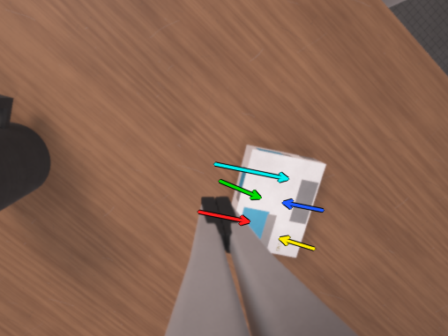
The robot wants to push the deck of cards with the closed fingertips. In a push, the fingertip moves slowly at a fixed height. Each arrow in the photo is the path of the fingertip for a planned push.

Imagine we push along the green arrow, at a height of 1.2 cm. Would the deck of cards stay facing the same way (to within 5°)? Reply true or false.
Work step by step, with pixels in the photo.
The push goes from [220, 181] to [259, 197].
In the photo, it goes mostly right.
The center of mass is at [271, 200].
The push's line passes through the center of mass.
Pushing right, through the center of mass, slides it with almost no turn.
Answer: true
